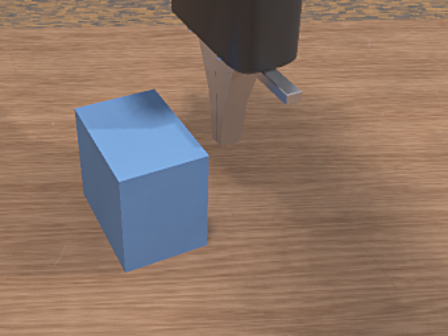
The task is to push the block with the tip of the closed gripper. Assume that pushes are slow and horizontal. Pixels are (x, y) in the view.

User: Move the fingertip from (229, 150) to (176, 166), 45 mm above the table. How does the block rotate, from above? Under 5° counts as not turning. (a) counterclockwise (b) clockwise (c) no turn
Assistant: b

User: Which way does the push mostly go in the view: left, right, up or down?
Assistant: left
